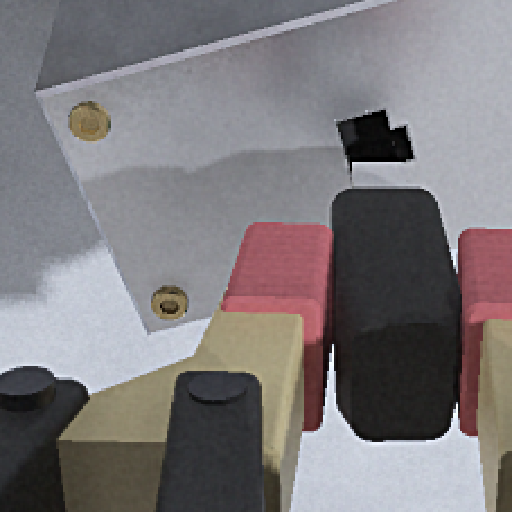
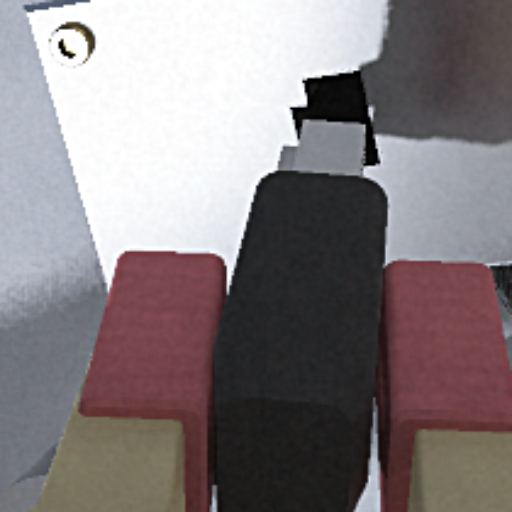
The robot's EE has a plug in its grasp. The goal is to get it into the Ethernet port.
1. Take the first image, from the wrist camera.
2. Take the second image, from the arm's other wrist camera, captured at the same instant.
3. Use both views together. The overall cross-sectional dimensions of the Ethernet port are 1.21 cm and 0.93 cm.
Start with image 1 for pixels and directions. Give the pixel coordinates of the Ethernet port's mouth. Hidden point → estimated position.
[371, 152]

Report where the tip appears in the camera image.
[376, 202]

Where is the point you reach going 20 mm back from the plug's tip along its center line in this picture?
[386, 270]

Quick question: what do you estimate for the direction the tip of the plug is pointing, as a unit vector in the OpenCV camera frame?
[-0.09, -0.48, 0.87]

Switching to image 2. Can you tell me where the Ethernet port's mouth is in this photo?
[341, 121]

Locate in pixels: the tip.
[332, 167]

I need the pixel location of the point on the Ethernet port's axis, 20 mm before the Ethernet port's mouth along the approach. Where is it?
[313, 193]

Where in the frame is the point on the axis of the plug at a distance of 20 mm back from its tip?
[314, 276]

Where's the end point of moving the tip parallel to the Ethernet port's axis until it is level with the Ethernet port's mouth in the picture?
[350, 121]

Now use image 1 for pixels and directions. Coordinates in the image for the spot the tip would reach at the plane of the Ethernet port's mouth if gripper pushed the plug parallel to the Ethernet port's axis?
[363, 154]

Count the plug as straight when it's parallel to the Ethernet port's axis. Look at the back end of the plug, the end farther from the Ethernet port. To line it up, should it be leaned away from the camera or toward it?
Away

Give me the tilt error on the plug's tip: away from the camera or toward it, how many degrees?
Away from the camera, 7.1°

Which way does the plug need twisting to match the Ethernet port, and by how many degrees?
Counterclockwise, 15.1°

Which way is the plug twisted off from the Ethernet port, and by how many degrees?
Clockwise, 15.1°
